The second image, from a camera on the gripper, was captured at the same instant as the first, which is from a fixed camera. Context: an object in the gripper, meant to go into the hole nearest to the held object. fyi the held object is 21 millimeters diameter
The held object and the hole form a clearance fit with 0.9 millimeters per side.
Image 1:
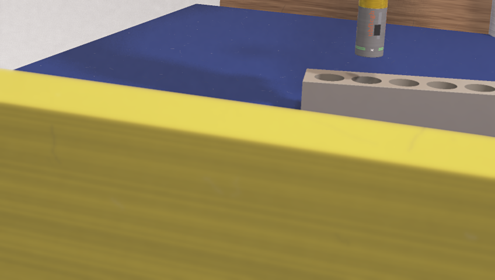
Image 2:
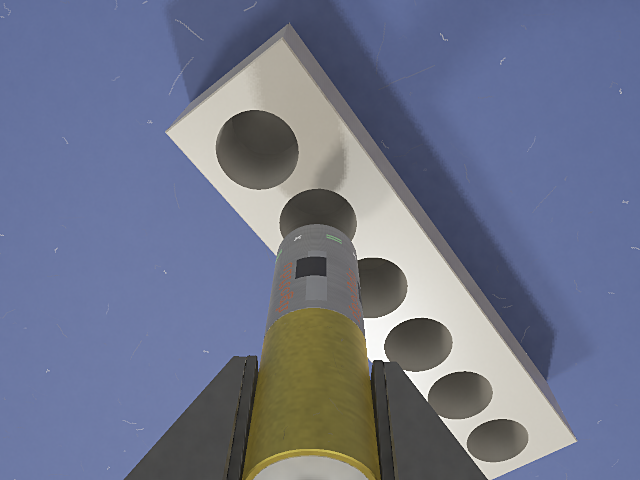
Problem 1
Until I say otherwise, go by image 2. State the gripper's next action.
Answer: It's lined up and straight, so slide it straight in.

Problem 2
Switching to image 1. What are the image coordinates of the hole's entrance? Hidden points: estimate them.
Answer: [366, 80]

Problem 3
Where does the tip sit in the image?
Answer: [368, 54]

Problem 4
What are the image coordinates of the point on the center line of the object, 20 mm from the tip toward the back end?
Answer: [371, 28]

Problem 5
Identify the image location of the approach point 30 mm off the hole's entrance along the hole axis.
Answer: [369, 40]

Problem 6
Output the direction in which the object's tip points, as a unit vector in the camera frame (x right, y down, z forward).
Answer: [-0.04, 0.95, 0.32]

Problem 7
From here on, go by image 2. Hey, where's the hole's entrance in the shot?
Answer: [318, 224]

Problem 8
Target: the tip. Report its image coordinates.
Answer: [316, 259]

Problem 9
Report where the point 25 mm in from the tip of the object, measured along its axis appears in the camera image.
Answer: [315, 316]

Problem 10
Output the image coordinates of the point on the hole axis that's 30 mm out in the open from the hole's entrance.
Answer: [317, 279]

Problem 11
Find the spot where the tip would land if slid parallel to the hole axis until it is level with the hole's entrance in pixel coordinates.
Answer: [317, 225]

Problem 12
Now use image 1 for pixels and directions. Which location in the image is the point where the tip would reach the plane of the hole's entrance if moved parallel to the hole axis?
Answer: [366, 80]

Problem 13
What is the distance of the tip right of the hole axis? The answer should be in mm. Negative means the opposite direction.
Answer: 0.2
